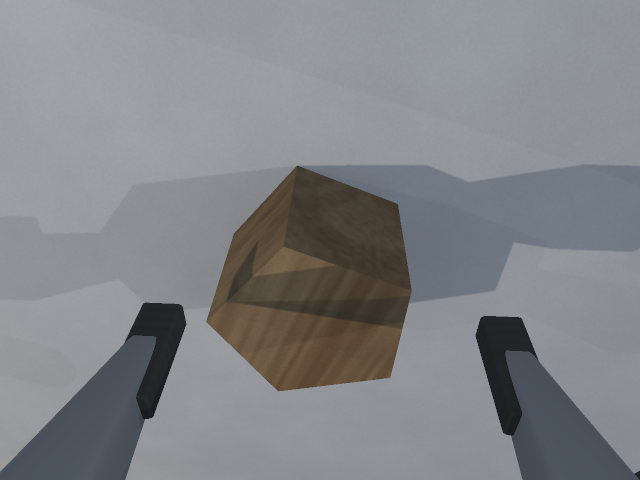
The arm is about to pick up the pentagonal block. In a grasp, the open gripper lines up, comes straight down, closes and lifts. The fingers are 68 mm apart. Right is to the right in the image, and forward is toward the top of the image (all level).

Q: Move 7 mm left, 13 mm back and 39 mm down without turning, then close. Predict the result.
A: It's held firmly, and lifts cleanly.

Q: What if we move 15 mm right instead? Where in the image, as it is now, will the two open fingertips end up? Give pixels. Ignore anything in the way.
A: (250, 316) and (544, 327)

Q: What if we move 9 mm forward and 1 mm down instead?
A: (179, 284) and (484, 296)
